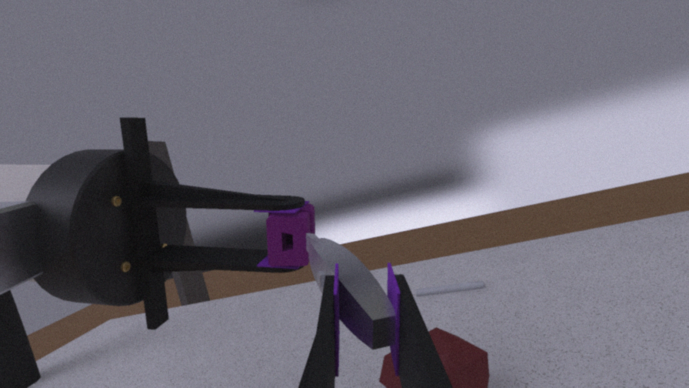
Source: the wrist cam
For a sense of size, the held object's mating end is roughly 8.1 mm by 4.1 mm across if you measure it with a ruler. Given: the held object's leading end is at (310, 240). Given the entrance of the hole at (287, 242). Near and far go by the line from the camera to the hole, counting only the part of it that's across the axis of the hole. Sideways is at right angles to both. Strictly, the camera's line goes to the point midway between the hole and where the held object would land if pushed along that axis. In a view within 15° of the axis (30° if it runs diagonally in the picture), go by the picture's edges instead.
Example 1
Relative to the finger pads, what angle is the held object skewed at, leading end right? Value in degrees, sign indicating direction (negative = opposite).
-19

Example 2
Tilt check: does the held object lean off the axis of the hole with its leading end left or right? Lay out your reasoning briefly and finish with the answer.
Leading end at (310, 240)
50 mm back along its center line: (347, 286)
If it were straight, that would be at (296, 290)
The difference has a component of 47.7 px right
At about 3.09 px/mm, that's 47.7 / 3.09 = 15.4 mm
Its back end leans asin(15.4 / 50) = 18° that way, so its leading end points left
Final answer: left

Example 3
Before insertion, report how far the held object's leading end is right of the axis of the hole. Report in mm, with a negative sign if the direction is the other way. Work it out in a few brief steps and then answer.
Leading end at (310, 240), hole at (287, 242)
Gap along the axis ≈ 0.8 mm
Pushed straight in, it lands at (310, 240)
Its miss has a component of 20.8 px right
Scale that way ≈ 2.2 px/mm
Offset = 20.8 / 2.2 = 9.5 mm
Final answer: 9.5

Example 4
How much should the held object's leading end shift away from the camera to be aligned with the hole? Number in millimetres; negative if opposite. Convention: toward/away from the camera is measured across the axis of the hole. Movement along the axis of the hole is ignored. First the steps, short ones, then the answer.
Leading end at (310, 240), hole at (287, 242)
Gap along the axis ≈ 0.8 mm
Pushed straight in, it lands at (310, 240)
Its miss has a component of 10.0 px towards the camera
Scale that way ≈ 2.1 px/mm
Offset = 10.0 / 2.1 = 4.8 mm
Final answer: 4.8
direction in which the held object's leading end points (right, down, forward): [-0.33, -0.19, 0.93]
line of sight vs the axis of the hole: 20°
